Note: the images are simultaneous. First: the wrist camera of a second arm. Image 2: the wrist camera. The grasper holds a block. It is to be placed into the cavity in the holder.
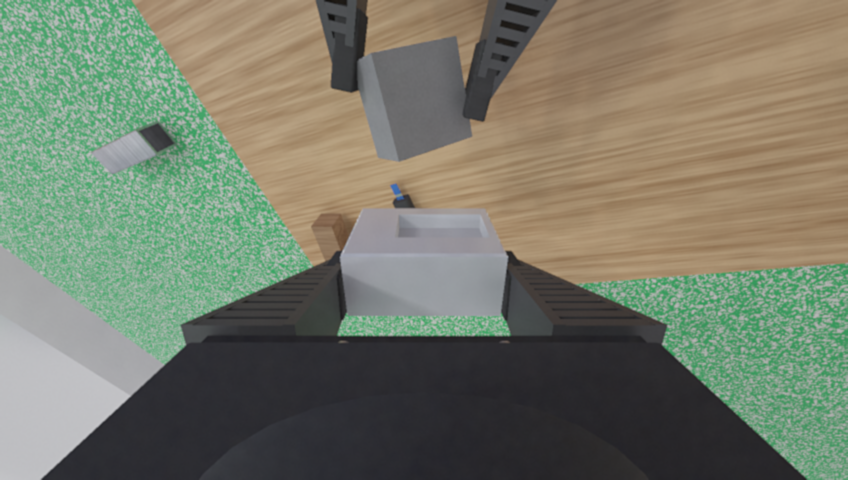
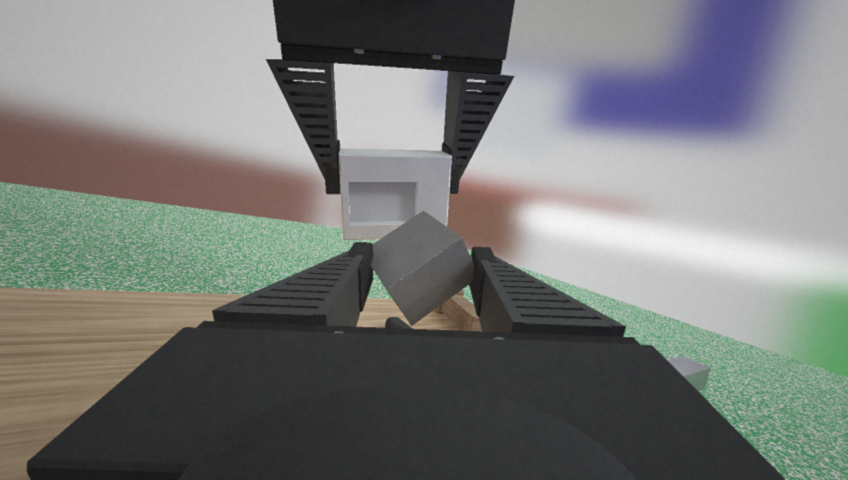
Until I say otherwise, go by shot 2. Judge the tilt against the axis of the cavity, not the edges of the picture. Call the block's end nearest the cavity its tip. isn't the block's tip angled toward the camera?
yes
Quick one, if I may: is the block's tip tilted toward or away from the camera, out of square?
Toward
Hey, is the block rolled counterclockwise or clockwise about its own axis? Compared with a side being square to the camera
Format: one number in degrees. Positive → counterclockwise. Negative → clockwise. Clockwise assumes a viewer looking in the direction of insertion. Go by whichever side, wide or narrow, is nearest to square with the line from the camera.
-11
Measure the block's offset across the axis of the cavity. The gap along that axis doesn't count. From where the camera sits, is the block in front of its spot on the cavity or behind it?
behind
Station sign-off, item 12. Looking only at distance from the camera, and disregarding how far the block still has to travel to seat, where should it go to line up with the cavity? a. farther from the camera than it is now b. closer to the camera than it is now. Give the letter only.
b
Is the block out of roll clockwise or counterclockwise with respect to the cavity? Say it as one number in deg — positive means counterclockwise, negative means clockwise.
+30
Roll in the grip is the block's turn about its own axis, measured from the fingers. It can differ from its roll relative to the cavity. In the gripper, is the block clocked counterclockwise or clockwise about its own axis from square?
counterclockwise
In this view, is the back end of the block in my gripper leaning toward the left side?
No
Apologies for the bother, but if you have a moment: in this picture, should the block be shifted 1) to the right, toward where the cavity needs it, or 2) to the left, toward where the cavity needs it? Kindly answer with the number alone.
2
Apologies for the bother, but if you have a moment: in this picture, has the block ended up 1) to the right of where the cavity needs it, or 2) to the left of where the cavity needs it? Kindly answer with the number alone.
1
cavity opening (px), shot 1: x=440, y=225
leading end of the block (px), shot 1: x=424, y=147
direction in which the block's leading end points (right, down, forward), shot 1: [0.22, 0.88, 0.42]
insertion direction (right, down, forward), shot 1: [0.00, 0.90, 0.44]
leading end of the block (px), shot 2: x=403, y=247
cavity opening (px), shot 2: x=383, y=204
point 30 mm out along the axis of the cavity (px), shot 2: x=389, y=222
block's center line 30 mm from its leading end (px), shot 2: x=431, y=277
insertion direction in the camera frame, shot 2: [-0.19, -0.36, 0.91]
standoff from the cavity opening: 27.4 mm
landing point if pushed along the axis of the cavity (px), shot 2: x=396, y=227
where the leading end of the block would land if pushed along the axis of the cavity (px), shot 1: x=424, y=212
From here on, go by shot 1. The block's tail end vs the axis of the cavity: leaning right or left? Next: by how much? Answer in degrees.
left, 13°
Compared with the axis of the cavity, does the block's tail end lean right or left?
left
